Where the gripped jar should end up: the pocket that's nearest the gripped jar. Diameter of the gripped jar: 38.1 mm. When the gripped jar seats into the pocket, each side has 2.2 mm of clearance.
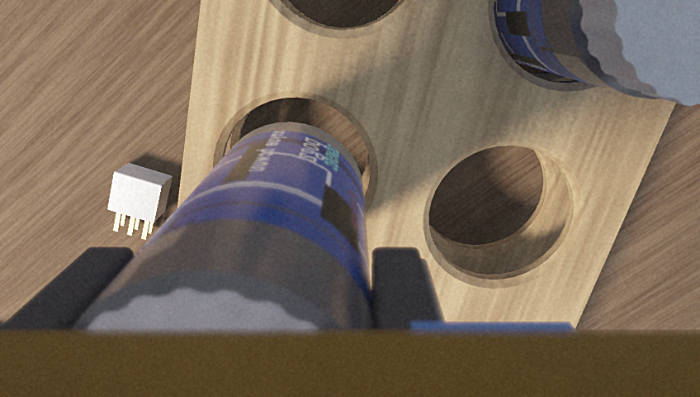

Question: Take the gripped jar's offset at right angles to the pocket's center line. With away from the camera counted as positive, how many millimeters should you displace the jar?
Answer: -1.7 mm

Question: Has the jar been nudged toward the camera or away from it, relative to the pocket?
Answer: Away from it

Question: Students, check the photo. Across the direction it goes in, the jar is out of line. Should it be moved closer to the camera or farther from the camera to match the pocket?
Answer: Closer
